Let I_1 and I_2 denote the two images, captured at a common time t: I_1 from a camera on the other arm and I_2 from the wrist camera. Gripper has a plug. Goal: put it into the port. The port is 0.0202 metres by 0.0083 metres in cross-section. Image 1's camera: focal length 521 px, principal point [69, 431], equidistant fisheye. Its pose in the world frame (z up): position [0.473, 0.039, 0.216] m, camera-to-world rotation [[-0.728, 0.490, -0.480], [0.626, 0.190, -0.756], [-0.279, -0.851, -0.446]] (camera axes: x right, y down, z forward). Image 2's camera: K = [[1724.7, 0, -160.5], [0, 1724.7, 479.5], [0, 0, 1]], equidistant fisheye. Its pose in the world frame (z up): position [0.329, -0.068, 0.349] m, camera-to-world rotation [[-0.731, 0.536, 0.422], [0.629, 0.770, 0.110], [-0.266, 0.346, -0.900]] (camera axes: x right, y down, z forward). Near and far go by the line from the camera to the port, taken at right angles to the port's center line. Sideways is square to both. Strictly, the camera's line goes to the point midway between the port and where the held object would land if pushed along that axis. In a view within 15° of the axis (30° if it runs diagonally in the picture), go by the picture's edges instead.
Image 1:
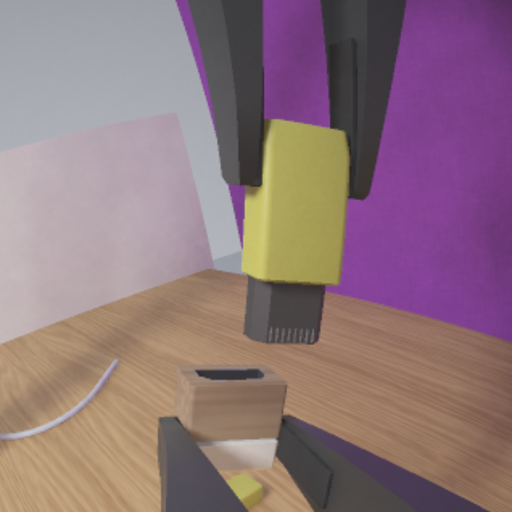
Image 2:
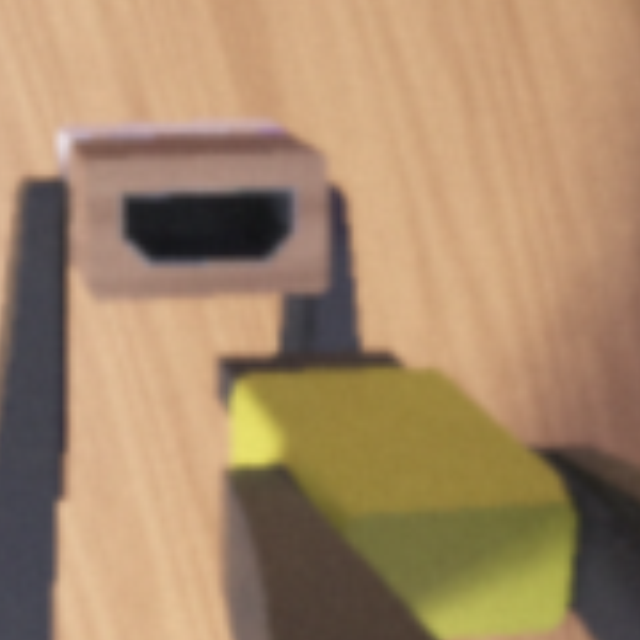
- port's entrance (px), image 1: [231, 374]
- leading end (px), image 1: [284, 339]
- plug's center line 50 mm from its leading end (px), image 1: [298, 137]
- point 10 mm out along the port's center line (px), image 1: [235, 340]
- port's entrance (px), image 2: [209, 227]
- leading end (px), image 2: [301, 385]
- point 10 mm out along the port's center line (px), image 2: [228, 245]
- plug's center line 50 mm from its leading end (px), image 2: [448, 561]
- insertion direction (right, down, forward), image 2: [0.00, -0.34, 0.94]
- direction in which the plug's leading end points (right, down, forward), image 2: [0.00, -0.34, 0.94]
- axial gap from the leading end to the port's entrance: 15 mm
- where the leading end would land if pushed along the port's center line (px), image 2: [270, 348]
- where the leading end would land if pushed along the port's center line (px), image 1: [276, 394]

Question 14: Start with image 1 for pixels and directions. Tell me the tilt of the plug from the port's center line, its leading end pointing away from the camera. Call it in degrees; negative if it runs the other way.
0

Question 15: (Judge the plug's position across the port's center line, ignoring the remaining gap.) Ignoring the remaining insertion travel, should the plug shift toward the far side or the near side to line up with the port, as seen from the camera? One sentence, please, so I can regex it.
It should shift toward the far side.

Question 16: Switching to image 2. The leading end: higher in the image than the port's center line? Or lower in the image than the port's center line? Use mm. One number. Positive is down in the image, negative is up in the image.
14

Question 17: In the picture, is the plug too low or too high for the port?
It's too low in the picture.
